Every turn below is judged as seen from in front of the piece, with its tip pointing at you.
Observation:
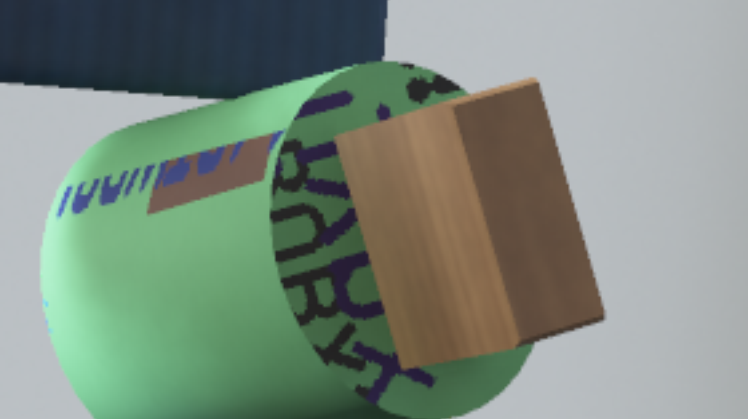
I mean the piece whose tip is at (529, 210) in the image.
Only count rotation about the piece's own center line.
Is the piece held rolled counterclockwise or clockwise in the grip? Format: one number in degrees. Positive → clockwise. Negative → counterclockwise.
-18
